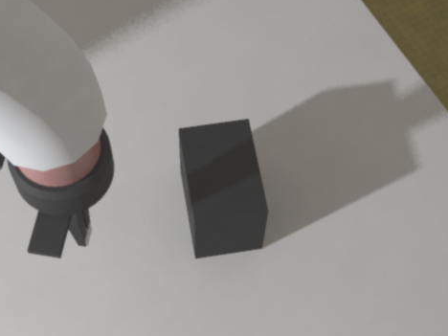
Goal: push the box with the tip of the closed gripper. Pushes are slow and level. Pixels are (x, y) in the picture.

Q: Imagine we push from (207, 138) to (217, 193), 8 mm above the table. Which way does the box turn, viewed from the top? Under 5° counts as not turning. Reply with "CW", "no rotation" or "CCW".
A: no rotation
